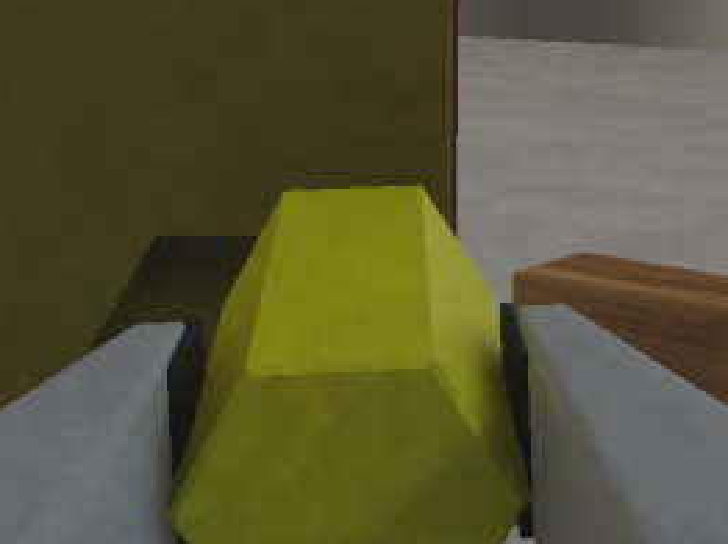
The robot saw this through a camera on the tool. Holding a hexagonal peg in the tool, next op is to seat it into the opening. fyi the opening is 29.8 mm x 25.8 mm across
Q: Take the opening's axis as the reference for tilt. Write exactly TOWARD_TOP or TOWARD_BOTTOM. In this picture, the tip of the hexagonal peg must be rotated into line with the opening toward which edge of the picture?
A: TOWARD_BOTTOM
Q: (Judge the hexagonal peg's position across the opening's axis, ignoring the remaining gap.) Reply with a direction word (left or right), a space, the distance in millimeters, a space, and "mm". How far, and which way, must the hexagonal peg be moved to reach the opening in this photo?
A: left 15.1 mm
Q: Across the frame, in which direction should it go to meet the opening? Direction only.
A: left
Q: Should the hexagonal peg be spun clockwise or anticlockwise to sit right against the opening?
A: clockwise
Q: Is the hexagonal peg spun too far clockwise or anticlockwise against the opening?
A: anticlockwise
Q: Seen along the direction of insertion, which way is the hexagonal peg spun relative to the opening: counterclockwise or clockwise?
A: It's spun counterclockwise.
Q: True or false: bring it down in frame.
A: True
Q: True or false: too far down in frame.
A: False
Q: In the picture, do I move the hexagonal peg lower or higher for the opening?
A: Move it lower in the picture.
